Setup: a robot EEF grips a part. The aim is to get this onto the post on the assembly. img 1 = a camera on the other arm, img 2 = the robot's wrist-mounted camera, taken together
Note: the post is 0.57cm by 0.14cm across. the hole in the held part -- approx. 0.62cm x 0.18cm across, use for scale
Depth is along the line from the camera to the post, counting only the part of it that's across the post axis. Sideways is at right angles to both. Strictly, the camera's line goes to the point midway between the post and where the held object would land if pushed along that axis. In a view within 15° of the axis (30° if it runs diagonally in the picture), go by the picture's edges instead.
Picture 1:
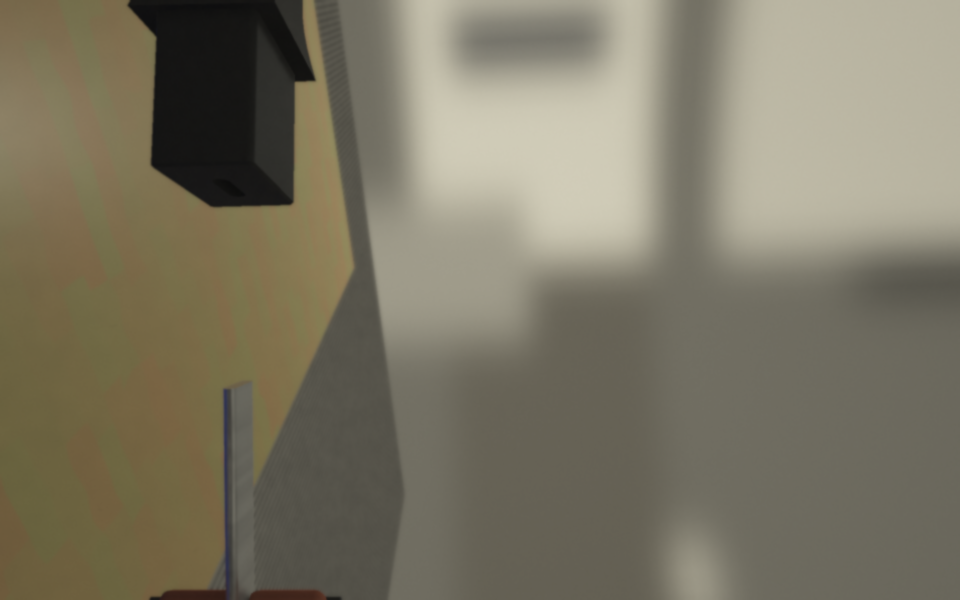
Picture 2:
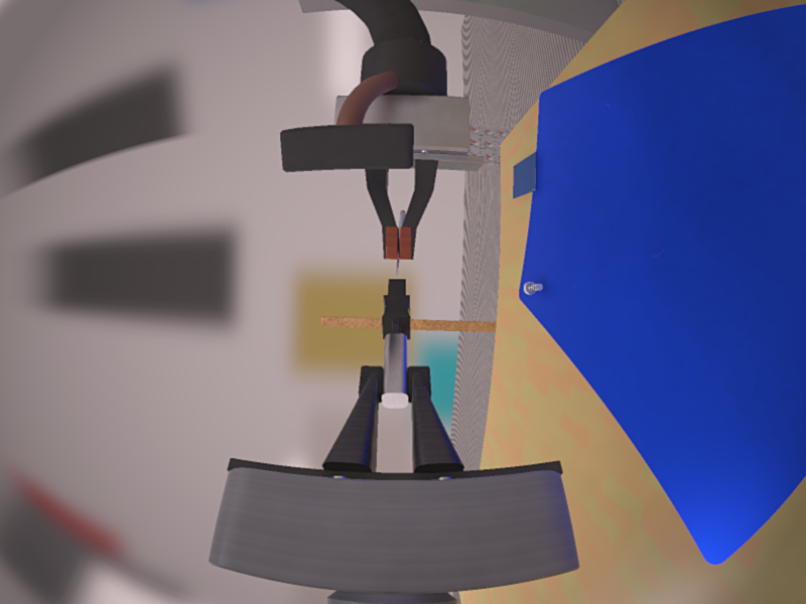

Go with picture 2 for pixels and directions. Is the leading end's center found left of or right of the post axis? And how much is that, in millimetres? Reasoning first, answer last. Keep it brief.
Leading end at (397, 288), post at (397, 271)
Gap along the axis ≈ 21.1 mm
Pushed straight on, it lands at (398, 272)
Its miss has a component of 1.7 px right
Scale that way ≈ 1.54 px/mm
Offset = 1.7 / 1.54 = 1.1 mm
=> Right, 1.1 mm

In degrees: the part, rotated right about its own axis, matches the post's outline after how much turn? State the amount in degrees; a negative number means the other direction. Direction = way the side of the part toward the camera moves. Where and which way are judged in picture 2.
1

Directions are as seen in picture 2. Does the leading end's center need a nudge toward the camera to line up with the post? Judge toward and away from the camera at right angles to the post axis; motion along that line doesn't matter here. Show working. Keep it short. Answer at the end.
Picture 2: leading end at (397, 288), post at (397, 271)
Picture 1: leading end at (229, 188), post at (238, 384)
Let g be the gap along the axis, d the offset away from picture 2's camera, and s the offset to the right in picture 2
s ≈ 1.1 mm
In picture 2 it looks 9.8 mm out along the axis: 0.43 g + 0.9 d - 0.01 s = 9.8
In picture 1 it looks 21.1 mm out along the axis: 0.99 g + 0.13 d + 0.06 s = 21.1
Solving: g = 21.1 mm, d = 0.8 mm
=> Yes

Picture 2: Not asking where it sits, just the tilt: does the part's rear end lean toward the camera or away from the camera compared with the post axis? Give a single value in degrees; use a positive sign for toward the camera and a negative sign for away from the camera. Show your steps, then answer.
If it were straight, the part would be seen about 29° from end-on
It's seen about 38° from end-on
Its rear end leans 38 - 29 = 9° away from the camera, so its leading end points toward the camera
=> -9

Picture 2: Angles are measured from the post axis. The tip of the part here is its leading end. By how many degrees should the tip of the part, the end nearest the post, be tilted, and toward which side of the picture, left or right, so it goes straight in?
2° to the right

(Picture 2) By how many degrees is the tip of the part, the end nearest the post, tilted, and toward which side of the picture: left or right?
2° to the left
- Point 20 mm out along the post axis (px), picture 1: (236, 197)
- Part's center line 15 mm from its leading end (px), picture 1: (232, 57)
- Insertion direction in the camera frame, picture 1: [0.00, 1.00, 0.03]
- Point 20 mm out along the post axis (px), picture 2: (395, 286)
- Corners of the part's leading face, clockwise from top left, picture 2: (388, 278), (405, 278), (405, 297), (389, 297)
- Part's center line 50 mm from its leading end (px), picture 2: (395, 352)
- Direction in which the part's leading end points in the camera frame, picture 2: [0.00, -0.64, 0.77]
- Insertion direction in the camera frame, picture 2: [0.03, -0.51, 0.86]
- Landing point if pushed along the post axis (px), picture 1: (231, 383)

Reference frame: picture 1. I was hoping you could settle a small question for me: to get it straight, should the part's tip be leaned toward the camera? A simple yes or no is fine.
No

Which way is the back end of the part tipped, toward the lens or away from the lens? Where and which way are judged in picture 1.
Away from the lens
